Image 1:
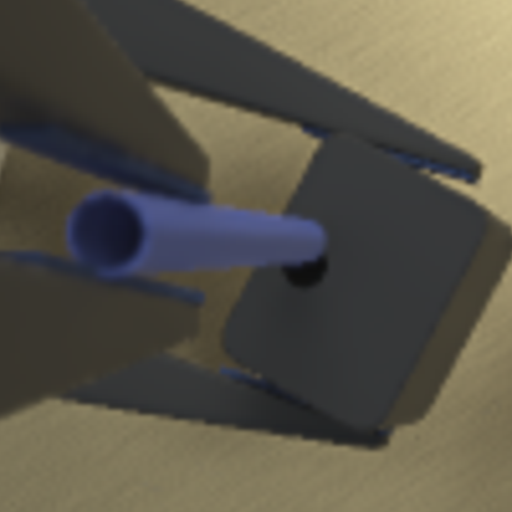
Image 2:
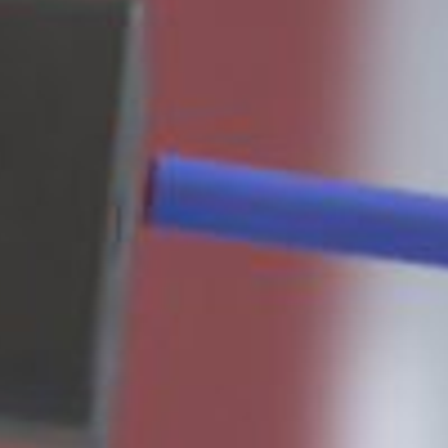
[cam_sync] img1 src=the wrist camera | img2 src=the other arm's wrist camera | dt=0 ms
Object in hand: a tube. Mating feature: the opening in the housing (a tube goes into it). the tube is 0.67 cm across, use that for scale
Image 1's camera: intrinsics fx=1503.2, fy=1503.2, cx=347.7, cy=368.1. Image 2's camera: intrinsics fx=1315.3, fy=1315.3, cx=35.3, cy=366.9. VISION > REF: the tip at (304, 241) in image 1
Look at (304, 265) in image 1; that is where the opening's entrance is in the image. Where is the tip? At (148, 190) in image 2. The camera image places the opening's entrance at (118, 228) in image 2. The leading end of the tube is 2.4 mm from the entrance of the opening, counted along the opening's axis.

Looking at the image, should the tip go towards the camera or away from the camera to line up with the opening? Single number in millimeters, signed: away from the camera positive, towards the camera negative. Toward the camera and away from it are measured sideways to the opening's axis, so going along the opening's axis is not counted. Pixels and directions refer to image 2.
0.2
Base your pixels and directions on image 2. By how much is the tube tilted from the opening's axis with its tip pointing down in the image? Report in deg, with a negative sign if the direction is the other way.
-3
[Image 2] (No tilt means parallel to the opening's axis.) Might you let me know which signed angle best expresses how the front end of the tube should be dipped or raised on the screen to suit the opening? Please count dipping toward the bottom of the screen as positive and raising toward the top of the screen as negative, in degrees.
+3°
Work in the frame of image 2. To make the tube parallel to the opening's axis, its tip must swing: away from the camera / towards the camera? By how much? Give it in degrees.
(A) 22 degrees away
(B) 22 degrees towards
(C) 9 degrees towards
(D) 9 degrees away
D
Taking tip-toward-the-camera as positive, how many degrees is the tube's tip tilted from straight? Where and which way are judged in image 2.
9 degrees
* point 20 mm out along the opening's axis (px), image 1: (267, 255)
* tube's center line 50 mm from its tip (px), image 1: (253, 239)
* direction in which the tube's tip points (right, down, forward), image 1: [0.10, -0.08, 0.99]
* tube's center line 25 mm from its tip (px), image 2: (413, 228)
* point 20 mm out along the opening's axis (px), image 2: (337, 248)
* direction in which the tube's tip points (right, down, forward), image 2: [-0.99, -0.13, -0.05]
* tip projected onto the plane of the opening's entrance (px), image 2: (122, 187)
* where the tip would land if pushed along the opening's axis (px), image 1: (308, 242)
